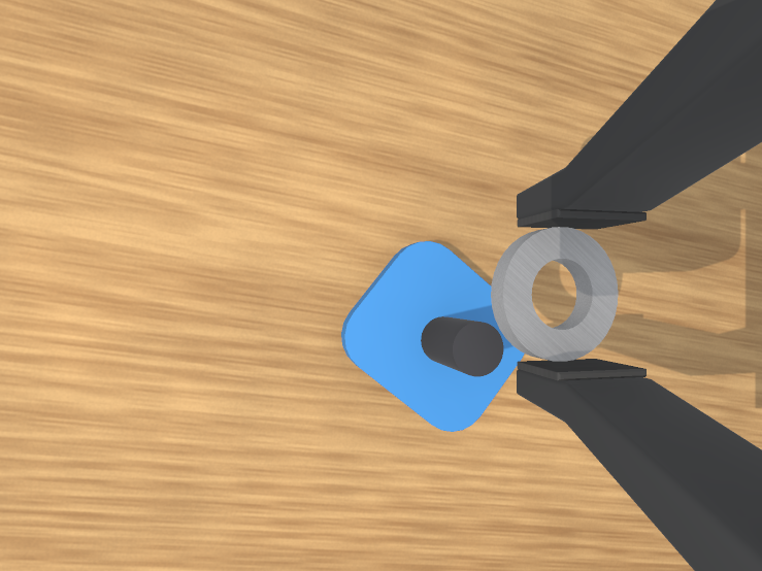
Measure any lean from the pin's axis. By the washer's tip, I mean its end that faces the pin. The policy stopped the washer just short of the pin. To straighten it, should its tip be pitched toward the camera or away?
Its tip should be pitched away from the camera.
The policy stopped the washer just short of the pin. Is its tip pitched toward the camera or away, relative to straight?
Its tip is pitched toward the camera.
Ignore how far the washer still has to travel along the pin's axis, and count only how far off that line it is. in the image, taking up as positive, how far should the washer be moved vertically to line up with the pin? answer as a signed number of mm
-15.6 mm
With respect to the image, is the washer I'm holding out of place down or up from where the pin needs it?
up
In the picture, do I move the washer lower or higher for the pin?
Move it lower in the picture.
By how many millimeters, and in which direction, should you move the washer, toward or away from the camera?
14.8 mm toward the camera
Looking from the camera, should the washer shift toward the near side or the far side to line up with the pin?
Near side
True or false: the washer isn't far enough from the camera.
False
